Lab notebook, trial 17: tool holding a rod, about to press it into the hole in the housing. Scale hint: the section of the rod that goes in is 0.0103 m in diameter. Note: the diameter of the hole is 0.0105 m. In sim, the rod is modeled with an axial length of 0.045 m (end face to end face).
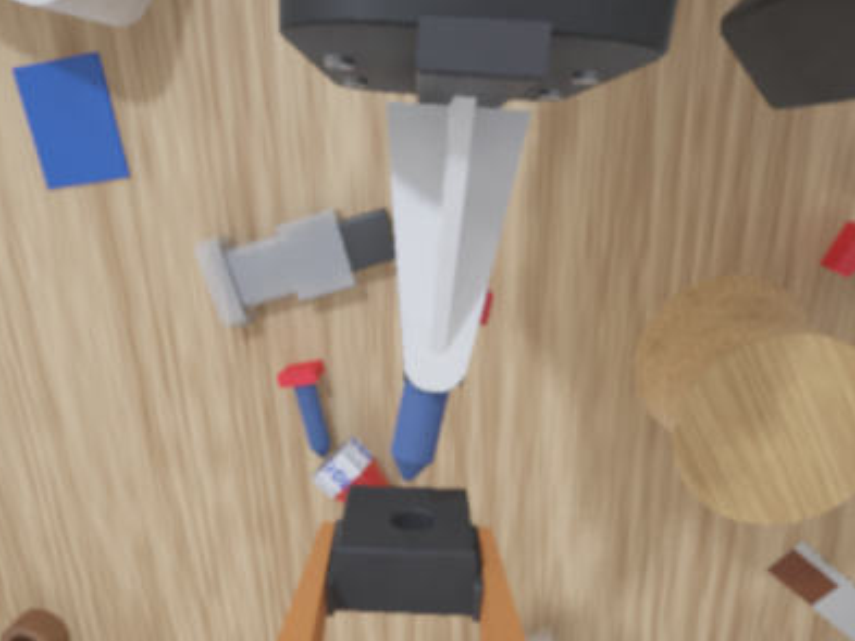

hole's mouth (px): (413, 518)
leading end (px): (407, 479)
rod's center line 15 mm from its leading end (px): (420, 417)
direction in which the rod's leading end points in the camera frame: [-0.18, 0.91, 0.38]
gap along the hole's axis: 9.9 mm
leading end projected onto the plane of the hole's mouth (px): (405, 518)

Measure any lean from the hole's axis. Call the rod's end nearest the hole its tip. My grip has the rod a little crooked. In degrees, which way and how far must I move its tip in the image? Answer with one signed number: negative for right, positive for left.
-9°

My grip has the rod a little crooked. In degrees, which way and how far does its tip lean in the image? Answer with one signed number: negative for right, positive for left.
9°
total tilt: 10 degrees
